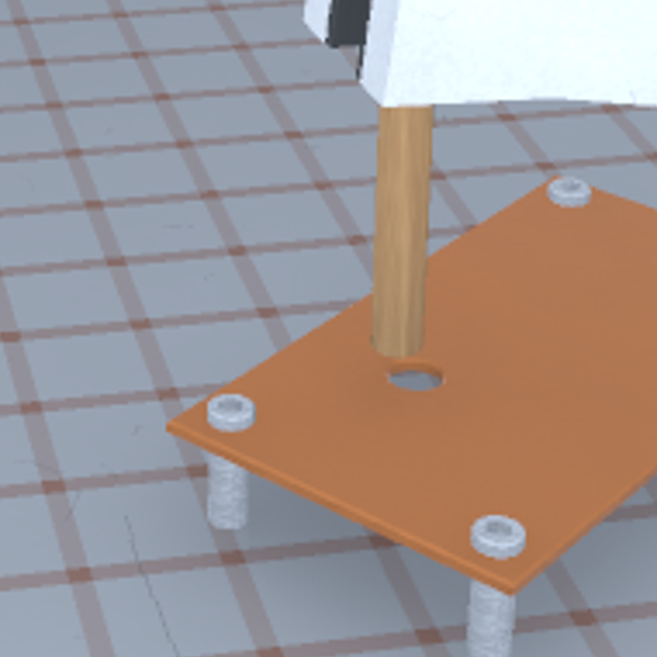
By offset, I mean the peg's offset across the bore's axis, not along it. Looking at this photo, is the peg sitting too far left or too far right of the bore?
It's sitting too far left.
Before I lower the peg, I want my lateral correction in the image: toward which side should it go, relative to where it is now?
The right.
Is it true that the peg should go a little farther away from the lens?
Yes
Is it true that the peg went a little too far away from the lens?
No
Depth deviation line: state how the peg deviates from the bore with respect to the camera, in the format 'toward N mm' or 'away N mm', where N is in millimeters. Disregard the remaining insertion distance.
toward 1.5 mm
